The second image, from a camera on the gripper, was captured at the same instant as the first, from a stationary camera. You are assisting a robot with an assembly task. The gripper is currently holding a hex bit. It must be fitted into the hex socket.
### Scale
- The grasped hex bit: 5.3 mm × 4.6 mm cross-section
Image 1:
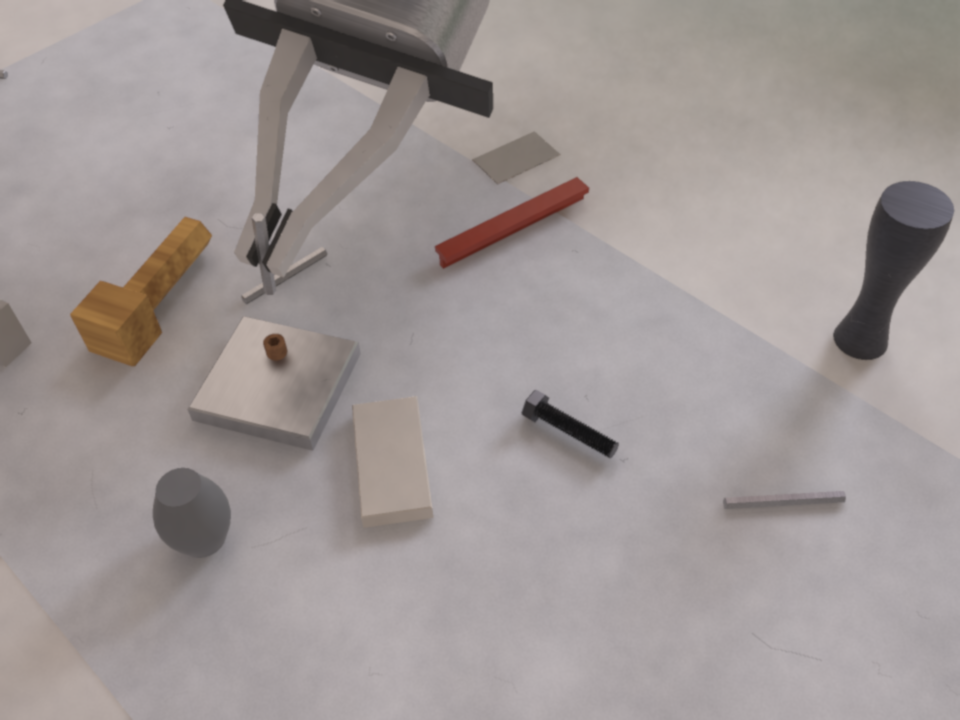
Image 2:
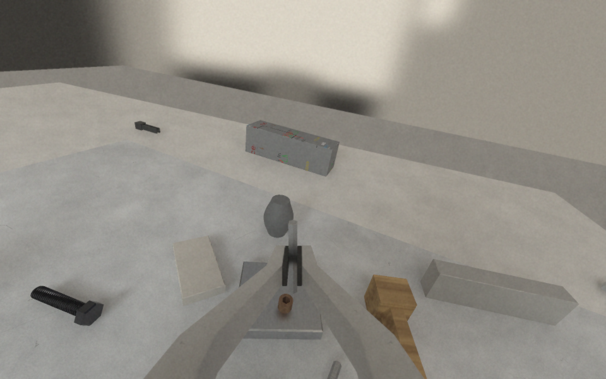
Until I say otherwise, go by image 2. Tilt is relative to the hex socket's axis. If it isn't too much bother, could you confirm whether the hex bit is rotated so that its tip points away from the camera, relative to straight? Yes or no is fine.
No

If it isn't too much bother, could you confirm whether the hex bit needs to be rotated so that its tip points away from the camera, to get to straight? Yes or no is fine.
Yes

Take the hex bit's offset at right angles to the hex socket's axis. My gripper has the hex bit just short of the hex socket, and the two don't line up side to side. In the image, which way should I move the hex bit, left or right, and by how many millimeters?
Left, 3 mm

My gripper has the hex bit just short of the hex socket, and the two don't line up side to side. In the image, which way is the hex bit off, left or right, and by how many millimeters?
Right, 3 mm

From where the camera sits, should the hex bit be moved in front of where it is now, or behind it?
behind

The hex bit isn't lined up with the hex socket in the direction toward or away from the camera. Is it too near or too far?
Too near

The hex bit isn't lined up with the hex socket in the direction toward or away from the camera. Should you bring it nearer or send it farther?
Farther

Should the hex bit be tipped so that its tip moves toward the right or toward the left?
Its tip should move toward the left.

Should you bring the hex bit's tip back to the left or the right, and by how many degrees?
The left, 8°
